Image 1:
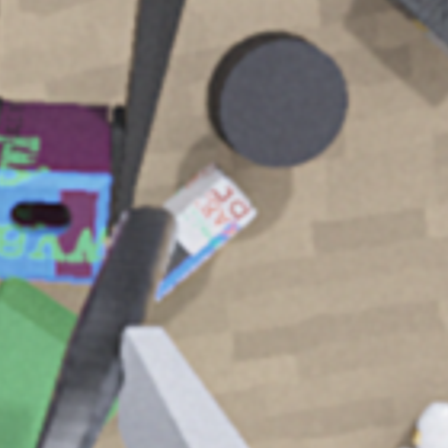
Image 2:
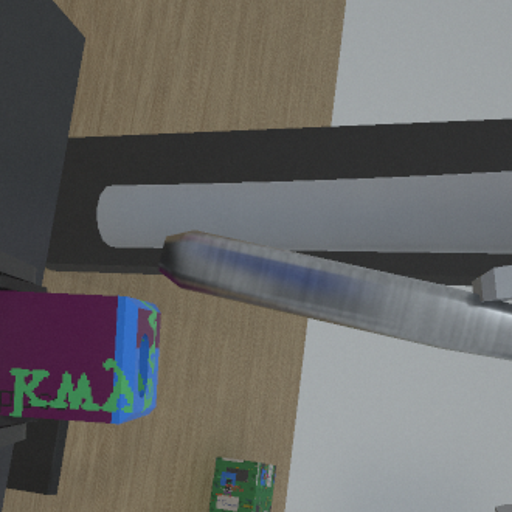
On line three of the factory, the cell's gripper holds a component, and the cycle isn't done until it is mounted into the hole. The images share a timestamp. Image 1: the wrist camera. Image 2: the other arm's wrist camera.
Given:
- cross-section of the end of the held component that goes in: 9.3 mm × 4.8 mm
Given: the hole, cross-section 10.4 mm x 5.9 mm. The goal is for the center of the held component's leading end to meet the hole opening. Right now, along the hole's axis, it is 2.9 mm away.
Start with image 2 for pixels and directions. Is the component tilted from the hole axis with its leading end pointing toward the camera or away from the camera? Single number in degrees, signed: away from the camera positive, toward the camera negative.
-3.4

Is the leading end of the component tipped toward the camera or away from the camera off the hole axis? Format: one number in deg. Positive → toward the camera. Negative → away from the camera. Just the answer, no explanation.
3.4

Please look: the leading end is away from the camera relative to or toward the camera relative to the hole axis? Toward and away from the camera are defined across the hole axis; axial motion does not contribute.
toward

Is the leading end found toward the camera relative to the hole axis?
yes

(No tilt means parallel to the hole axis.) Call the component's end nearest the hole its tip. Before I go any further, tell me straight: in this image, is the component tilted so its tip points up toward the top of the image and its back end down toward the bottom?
Yes

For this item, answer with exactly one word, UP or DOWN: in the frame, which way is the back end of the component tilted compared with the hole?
DOWN
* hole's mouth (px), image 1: (40, 217)
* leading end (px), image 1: (153, 214)
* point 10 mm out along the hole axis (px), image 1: (37, 241)
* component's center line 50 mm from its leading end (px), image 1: (92, 372)
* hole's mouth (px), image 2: (143, 365)
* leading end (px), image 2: (163, 253)
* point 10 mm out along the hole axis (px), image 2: (204, 369)
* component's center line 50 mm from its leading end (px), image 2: (485, 326)
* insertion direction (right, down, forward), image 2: [-0.98, -0.06, 0.17]
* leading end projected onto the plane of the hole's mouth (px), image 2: (145, 253)
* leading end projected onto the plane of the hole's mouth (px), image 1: (153, 207)
